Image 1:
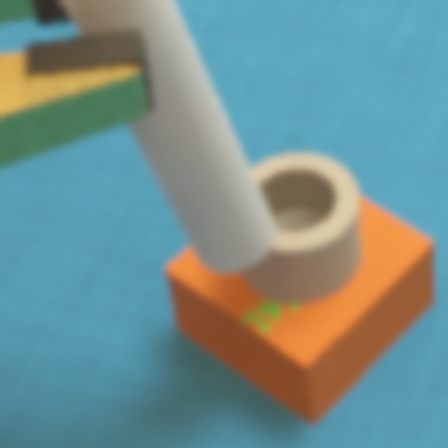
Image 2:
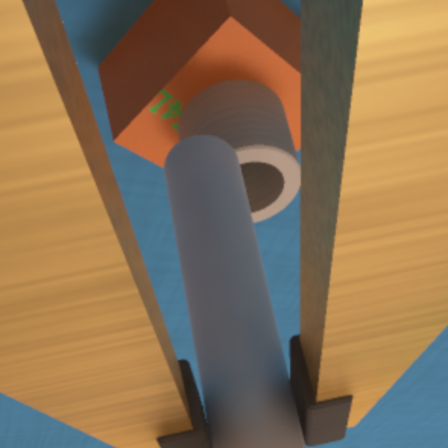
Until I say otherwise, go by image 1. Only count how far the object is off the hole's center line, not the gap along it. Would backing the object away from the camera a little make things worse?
No
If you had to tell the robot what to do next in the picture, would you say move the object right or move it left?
I'd say move it right.
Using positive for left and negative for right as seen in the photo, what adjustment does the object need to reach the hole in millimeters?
-12 mm
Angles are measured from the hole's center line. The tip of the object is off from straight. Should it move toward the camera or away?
toward
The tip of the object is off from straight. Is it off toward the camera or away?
away
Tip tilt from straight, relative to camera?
2° away from the camera.
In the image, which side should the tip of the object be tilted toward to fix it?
Left
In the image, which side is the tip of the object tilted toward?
Right
